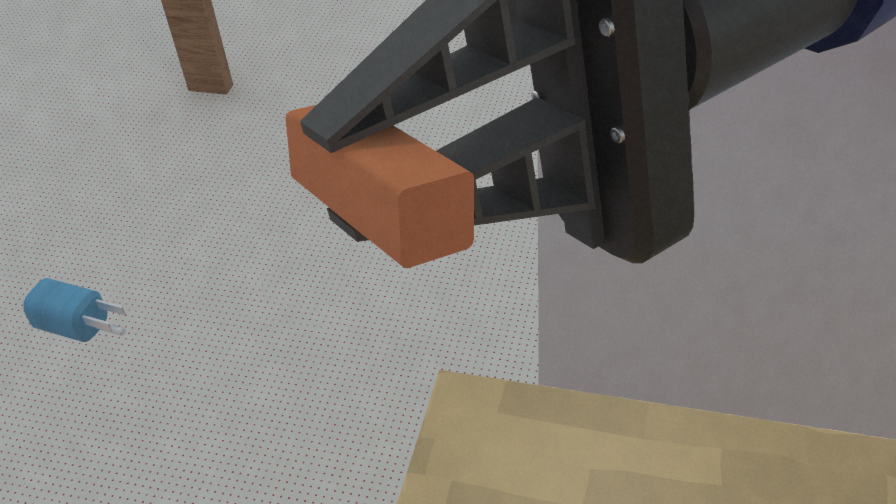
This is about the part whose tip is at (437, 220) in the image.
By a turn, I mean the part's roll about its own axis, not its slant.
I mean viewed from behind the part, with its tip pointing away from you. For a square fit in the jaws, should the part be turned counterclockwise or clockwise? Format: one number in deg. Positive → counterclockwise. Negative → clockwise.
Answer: -12

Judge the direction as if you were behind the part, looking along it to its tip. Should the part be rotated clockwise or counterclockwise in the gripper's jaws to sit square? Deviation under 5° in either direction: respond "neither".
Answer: clockwise

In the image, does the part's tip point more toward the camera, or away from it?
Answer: toward
